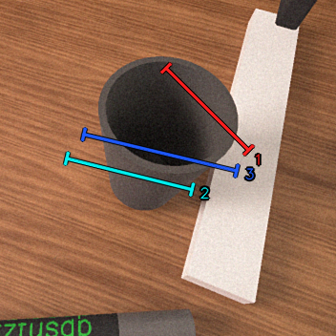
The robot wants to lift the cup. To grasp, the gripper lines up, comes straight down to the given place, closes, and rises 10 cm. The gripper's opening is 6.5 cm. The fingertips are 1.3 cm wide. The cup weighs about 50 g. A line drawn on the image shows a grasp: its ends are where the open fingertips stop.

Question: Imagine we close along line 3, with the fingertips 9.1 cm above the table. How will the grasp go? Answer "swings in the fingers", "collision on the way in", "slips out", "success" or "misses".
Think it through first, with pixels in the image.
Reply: Open fingertips: (83, 134) and (236, 170)
Way in: clear.
Between the pads: nothing. They close 0.5 cm short of it.
Answer: misses
